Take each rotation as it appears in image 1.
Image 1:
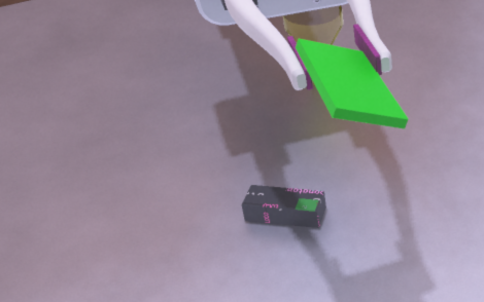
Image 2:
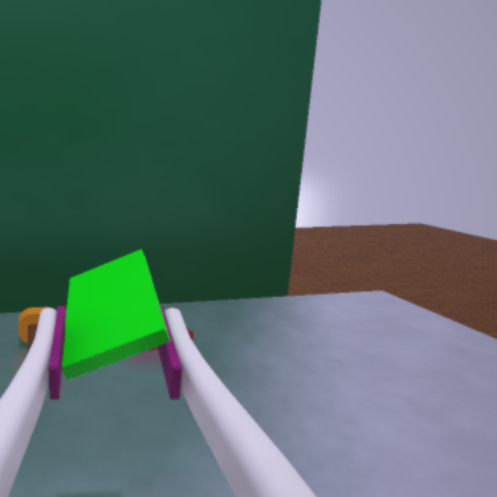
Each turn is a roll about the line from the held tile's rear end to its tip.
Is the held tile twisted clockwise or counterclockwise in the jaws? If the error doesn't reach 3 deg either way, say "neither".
clockwise

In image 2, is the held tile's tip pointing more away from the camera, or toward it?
away

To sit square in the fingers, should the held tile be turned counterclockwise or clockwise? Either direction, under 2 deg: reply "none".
counterclockwise
